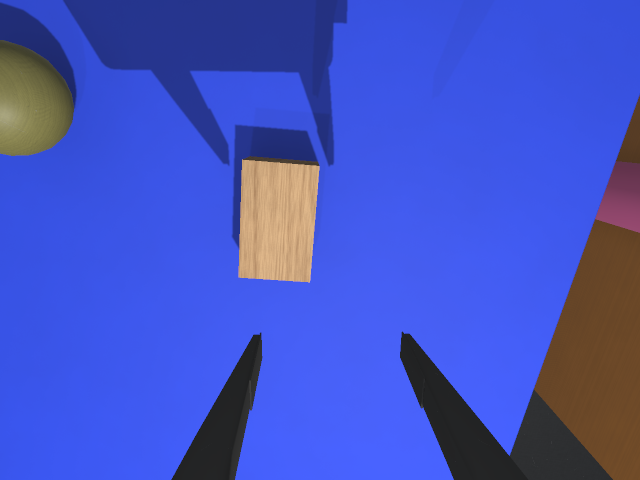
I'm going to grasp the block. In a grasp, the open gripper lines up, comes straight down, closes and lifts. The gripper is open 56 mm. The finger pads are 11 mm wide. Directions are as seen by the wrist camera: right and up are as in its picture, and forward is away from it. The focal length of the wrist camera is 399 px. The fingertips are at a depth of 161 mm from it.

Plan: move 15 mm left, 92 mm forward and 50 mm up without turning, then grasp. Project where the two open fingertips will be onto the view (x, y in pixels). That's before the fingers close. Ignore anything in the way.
(259, 226) and (347, 227)

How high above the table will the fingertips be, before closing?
13 mm

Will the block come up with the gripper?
No

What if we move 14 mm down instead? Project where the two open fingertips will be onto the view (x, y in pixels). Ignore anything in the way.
(261, 379) and (400, 378)

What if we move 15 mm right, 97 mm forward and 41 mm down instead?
(307, 369) and (393, 368)

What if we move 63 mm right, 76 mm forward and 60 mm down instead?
(387, 413) and (480, 412)

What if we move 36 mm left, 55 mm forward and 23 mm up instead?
(209, 275) and (313, 274)

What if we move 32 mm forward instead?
(271, 327) and (387, 326)

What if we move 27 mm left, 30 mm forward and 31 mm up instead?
(213, 262) and (331, 262)

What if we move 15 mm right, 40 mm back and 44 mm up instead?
(292, 232) and (477, 233)

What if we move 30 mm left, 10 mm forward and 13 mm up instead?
(194, 309) and (326, 309)
